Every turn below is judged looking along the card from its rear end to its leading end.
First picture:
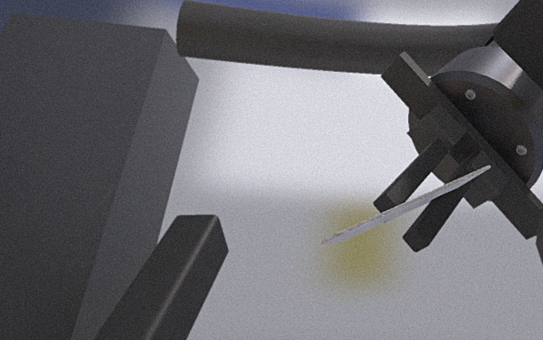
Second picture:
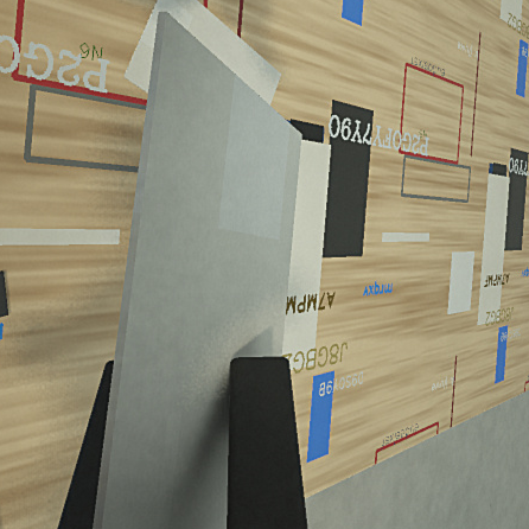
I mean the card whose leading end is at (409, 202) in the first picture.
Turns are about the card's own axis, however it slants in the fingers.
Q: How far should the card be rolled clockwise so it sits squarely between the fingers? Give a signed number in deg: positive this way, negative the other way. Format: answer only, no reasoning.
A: 20
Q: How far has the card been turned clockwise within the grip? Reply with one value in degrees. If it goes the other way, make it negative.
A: -20
